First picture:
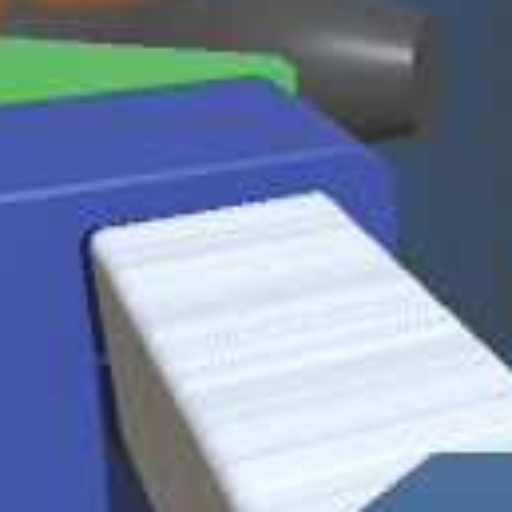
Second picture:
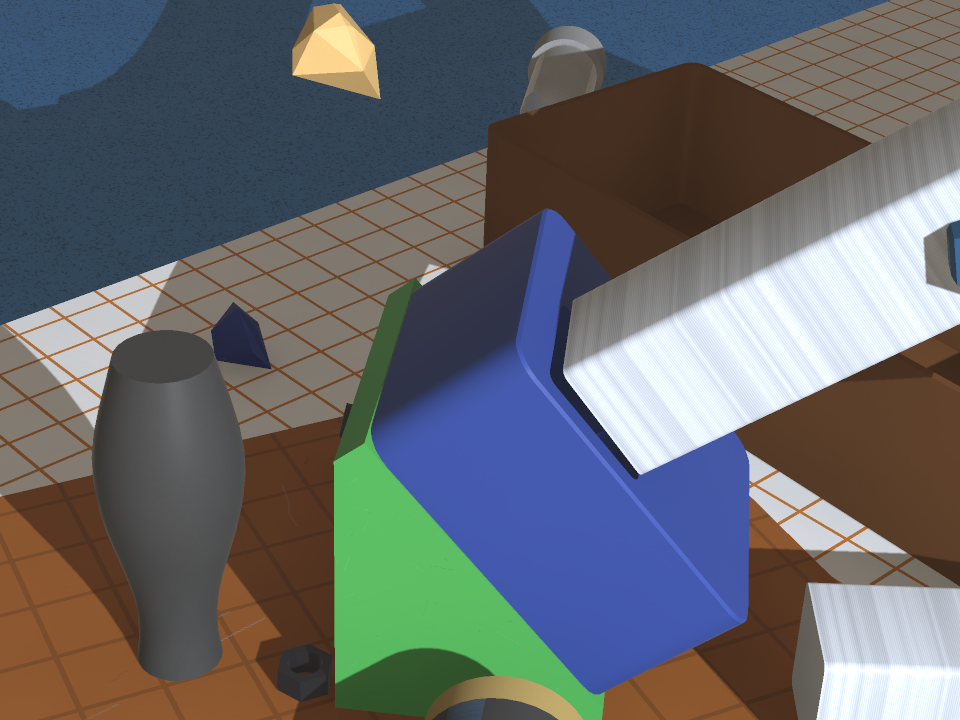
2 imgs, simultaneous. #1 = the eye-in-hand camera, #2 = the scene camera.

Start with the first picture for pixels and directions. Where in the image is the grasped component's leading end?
(227, 322)

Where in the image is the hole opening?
(216, 324)

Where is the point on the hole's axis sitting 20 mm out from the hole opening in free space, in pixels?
(262, 381)

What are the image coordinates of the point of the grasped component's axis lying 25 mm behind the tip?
(278, 395)

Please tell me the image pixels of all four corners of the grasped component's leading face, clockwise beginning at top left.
(86, 232), (330, 190), (348, 400), (125, 452)

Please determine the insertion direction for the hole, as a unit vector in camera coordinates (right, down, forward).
[-0.48, -0.40, 0.78]

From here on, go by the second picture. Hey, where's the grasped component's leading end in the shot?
(607, 385)

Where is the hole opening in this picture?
(599, 391)

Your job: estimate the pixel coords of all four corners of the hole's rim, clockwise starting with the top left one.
(561, 301), (645, 403), (637, 484), (548, 377)

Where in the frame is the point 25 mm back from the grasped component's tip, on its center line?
(699, 340)

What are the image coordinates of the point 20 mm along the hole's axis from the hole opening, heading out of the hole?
(669, 350)

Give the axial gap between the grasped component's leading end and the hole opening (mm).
3 mm

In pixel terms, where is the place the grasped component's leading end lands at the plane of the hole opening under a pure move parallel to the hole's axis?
(596, 391)

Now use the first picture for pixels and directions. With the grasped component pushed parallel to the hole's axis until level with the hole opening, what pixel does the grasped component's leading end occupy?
(220, 313)

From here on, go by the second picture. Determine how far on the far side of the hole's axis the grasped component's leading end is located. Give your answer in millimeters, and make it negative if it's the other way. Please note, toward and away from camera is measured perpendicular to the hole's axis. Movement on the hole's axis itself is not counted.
-2

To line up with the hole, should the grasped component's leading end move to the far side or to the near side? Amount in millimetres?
Far side, 2 mm

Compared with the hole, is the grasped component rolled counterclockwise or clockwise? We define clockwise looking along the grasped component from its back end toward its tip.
Counterclockwise

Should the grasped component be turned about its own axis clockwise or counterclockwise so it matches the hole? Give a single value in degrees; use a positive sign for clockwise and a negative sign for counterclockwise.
+2

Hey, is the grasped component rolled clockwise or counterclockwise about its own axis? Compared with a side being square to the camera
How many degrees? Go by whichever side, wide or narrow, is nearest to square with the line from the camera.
Counterclockwise, 28°

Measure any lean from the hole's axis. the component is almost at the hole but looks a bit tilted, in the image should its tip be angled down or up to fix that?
its tip should be angled down.
